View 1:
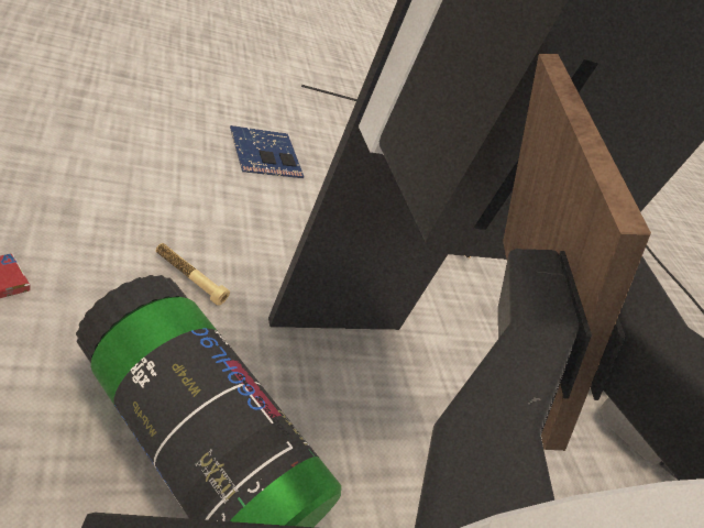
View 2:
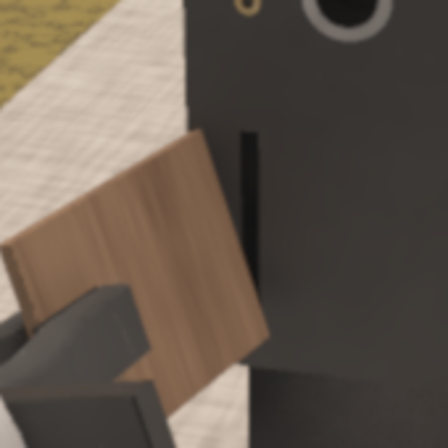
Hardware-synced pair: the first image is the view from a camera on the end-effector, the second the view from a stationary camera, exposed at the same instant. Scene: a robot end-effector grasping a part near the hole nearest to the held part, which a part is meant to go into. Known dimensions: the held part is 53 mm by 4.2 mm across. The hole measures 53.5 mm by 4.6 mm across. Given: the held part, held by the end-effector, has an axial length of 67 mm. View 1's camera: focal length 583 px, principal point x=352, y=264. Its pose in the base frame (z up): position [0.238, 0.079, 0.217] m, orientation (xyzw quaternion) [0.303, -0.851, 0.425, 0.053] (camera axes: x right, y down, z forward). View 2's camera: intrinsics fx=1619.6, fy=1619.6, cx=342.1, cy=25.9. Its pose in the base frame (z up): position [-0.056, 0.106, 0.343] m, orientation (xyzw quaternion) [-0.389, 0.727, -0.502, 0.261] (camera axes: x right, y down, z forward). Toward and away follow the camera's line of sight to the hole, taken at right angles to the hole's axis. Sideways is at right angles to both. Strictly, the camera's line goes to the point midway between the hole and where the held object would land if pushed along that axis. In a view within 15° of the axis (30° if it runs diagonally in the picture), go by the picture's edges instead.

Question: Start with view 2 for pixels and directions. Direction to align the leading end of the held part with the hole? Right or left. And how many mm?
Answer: 4 mm right

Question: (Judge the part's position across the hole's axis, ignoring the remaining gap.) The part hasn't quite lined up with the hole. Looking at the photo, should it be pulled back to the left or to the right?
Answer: It should be pulled back to the right.

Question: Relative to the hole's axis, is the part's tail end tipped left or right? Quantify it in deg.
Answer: 19 degrees left

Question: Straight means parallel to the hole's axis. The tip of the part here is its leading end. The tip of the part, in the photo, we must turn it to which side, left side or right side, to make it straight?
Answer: left

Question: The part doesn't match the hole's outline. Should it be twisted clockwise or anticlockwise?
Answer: clockwise
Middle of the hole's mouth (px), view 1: x=529, y=154
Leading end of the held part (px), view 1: x=527, y=158
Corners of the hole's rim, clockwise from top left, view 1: x=584, y=59, x=598, y=63, x=485, y=229, x=473, y=228
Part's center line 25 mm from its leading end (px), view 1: x=544, y=215
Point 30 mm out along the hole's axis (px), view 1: x=588, y=233
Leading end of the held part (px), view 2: x=229, y=234
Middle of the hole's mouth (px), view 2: x=250, y=232
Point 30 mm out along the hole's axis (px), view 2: x=219, y=295
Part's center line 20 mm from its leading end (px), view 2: x=179, y=269
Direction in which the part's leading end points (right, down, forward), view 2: [0.51, -0.29, 0.81]
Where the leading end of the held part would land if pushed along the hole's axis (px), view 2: x=233, y=226
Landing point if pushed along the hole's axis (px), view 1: x=519, y=148

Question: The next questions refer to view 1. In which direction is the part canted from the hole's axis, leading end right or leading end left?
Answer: Right
